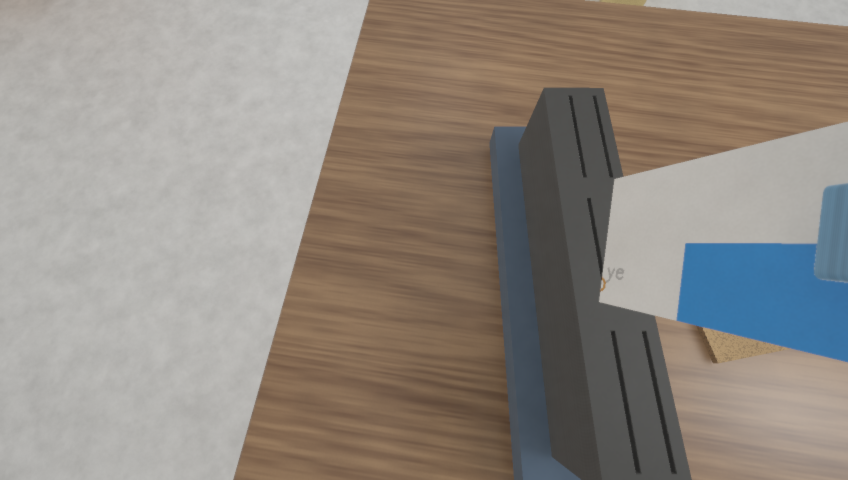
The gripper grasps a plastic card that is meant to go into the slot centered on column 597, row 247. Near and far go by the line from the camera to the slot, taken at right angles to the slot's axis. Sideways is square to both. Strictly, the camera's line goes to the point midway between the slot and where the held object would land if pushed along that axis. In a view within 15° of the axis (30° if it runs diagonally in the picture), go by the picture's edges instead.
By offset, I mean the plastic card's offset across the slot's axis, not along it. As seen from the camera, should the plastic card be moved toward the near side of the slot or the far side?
far
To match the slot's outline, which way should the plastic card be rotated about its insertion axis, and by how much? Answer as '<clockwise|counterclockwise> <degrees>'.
counterclockwise 6
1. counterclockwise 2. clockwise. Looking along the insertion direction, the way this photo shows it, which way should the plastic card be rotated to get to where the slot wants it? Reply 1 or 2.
1
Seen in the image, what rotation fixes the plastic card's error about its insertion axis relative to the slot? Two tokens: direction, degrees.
anticlockwise 6
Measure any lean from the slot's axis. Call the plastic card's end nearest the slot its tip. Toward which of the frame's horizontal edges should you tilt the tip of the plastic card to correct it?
Toward the bottom edge
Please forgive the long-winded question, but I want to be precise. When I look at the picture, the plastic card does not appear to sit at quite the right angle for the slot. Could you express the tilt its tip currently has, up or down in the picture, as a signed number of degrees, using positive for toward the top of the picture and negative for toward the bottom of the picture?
+22°
